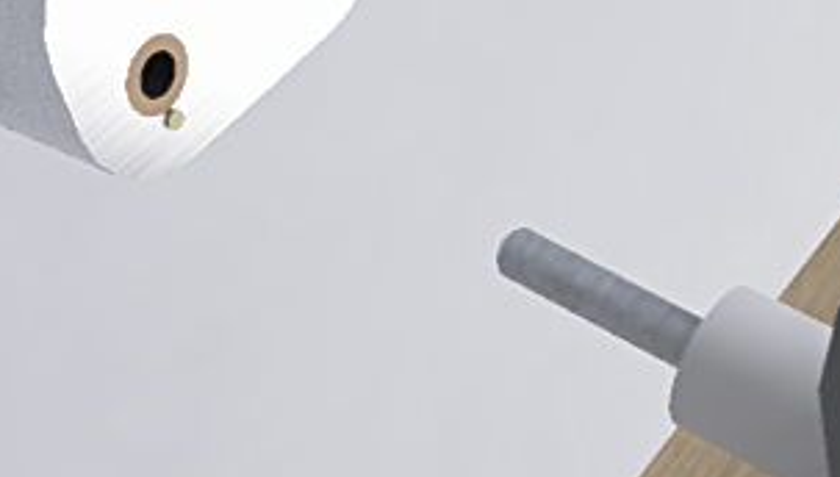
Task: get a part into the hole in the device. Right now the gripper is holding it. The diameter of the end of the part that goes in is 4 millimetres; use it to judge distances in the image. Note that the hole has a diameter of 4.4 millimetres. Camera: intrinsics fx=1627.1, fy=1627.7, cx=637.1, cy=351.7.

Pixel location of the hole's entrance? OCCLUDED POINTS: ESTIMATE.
(157, 74)
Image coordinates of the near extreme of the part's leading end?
(499, 245)
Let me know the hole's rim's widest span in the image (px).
51
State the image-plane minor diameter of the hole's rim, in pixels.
35
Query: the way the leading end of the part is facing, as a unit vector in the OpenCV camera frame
[-0.82, -0.44, 0.36]
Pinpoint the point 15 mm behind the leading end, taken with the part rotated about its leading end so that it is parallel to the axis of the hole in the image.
(683, 319)
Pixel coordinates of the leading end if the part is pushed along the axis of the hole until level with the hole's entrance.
(110, 86)
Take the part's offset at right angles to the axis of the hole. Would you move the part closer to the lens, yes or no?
No
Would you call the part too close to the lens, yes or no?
Yes
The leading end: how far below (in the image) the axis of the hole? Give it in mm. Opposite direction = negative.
+2.4
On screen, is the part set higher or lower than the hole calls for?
lower
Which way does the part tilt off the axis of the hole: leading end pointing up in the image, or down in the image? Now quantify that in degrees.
5° up
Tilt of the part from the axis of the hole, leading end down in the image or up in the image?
Up
